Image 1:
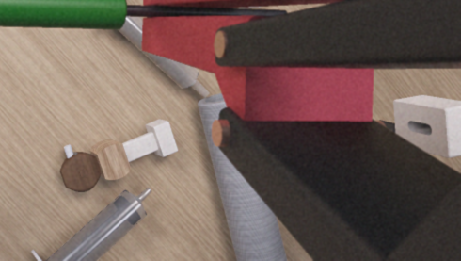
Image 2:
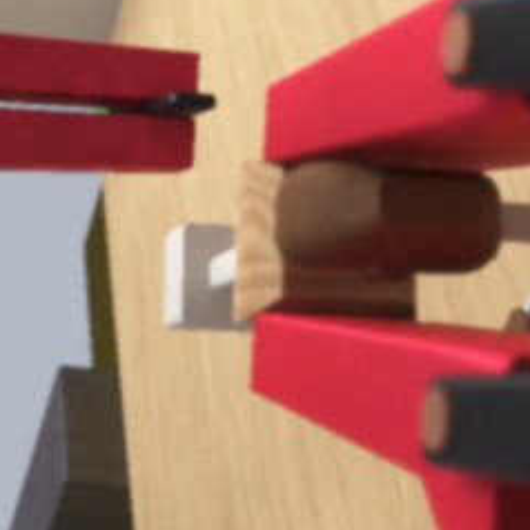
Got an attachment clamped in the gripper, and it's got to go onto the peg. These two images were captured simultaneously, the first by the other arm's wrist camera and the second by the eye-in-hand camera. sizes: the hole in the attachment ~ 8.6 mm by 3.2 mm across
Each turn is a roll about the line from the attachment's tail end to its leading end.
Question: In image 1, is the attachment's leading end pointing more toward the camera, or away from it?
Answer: Toward
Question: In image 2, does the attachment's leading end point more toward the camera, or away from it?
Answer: Away
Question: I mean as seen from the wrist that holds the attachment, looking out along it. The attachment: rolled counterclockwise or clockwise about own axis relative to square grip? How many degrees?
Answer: 0°
